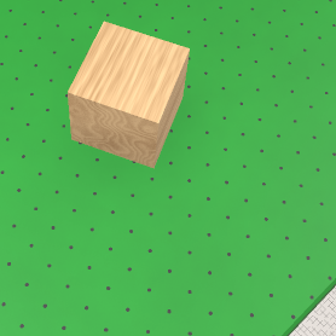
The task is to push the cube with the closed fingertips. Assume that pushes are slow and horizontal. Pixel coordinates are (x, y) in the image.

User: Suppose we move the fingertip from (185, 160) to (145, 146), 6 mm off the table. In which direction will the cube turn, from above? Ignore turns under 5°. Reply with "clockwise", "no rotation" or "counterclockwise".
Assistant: clockwise
